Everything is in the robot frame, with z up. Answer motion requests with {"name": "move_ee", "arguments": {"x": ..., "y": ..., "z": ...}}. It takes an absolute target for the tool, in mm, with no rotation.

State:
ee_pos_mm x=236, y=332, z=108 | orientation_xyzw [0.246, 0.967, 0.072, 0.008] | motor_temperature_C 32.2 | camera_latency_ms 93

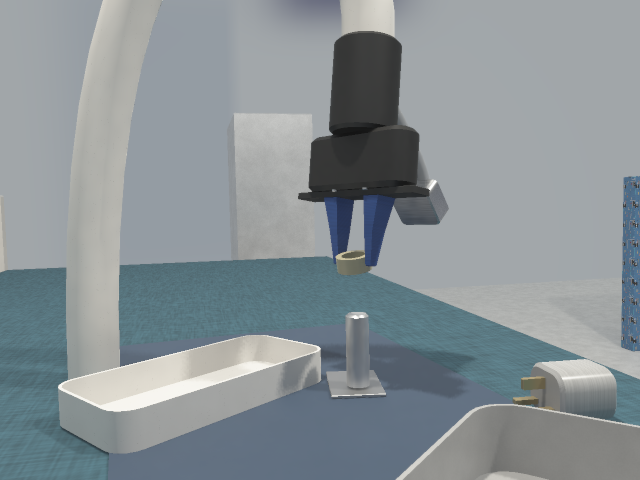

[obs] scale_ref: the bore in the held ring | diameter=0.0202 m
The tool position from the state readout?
x=236, y=332, z=108

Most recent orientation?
[0.246, 0.967, 0.072, 0.008]
